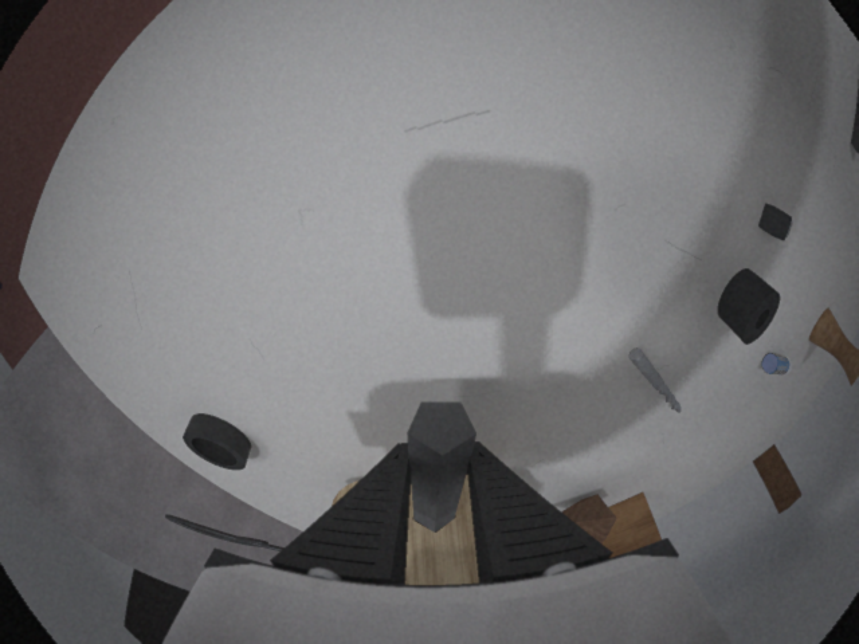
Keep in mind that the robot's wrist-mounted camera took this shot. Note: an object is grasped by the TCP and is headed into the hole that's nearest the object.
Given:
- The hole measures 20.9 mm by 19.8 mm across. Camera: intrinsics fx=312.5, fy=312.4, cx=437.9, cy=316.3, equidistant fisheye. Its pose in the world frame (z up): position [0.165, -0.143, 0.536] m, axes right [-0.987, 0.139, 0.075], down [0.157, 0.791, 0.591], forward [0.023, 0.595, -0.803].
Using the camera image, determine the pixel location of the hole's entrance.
(433, 511)

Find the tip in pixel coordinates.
(434, 513)

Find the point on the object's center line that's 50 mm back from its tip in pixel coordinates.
(438, 466)

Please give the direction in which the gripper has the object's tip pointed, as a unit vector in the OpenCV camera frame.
[-0.04, 0.81, 0.58]

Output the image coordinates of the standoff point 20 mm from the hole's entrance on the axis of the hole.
(432, 498)

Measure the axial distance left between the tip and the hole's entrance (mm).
6 mm

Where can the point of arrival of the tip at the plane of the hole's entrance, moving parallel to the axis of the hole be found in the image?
(434, 517)

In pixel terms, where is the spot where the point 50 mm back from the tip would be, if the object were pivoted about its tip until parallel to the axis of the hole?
(429, 468)

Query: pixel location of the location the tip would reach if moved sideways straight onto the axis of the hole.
(433, 507)

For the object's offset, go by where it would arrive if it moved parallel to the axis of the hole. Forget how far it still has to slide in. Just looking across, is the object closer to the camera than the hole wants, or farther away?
closer

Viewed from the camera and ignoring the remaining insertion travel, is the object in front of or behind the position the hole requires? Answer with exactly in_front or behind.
in_front

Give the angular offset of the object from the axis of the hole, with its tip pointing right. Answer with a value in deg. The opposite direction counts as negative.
-3

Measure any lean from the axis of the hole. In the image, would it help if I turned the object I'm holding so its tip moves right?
Yes

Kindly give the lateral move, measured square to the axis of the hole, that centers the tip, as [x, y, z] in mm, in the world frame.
[0.0, 0.0, -2.9]

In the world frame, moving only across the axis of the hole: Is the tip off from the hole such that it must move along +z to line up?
No

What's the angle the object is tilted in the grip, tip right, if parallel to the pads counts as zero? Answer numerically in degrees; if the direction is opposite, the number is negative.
-3

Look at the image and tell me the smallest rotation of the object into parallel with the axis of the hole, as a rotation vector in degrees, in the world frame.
[0, 0, 3]
